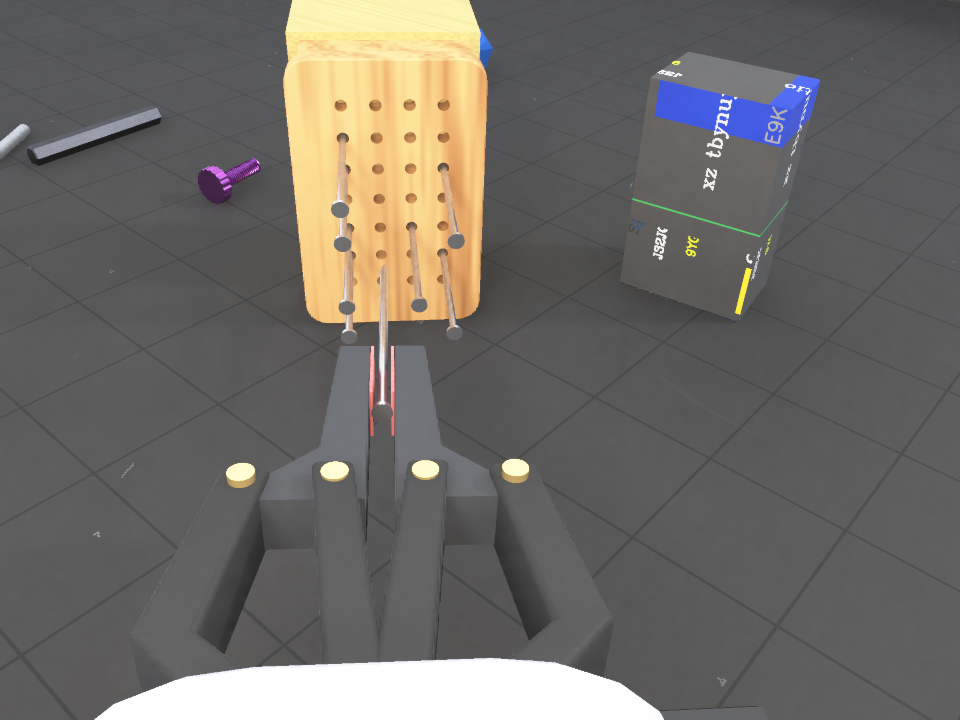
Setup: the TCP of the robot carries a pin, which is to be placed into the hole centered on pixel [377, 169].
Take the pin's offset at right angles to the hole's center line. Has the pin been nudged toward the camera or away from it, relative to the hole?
Away from it
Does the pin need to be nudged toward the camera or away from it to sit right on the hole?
Toward it
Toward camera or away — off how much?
9 mm away from the camera.
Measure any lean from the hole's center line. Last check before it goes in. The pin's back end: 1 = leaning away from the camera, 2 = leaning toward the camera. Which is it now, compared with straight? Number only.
2
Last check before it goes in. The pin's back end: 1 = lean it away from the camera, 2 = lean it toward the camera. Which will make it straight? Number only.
1
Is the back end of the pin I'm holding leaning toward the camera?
Yes.
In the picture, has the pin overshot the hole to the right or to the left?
It has overshot to the right.
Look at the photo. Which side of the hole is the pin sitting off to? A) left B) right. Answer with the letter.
B
